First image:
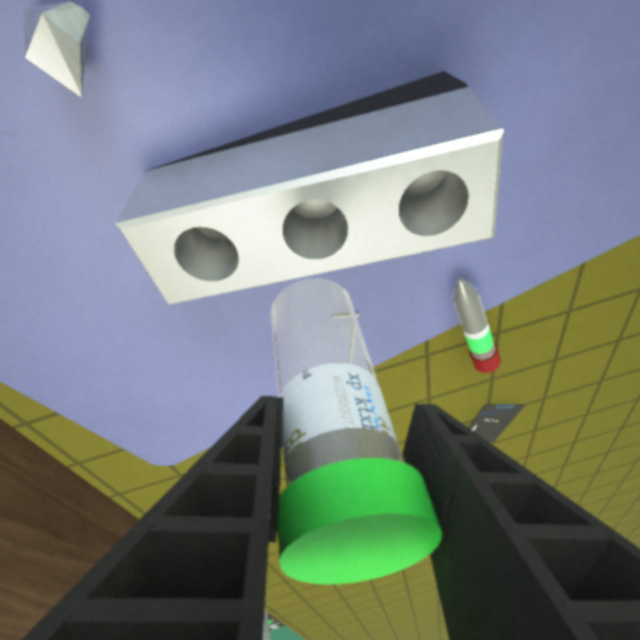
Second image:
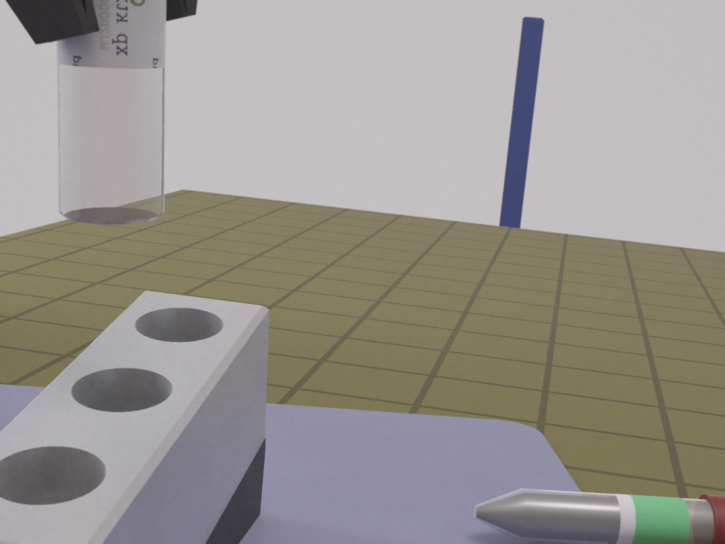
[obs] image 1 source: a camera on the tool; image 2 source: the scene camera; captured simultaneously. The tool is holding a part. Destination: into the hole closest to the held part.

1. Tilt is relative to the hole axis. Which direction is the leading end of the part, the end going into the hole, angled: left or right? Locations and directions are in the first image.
left

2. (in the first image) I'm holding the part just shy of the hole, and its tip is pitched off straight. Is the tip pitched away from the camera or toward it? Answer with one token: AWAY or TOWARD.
AWAY

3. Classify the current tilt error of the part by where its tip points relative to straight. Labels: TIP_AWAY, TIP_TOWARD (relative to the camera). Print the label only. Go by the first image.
TIP_AWAY

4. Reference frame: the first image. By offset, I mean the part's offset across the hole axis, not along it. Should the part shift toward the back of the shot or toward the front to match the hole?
Toward the back

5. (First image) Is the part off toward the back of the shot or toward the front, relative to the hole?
Toward the front

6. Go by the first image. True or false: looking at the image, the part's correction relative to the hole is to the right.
True

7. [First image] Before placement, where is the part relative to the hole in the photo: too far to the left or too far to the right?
It's too far to the left.
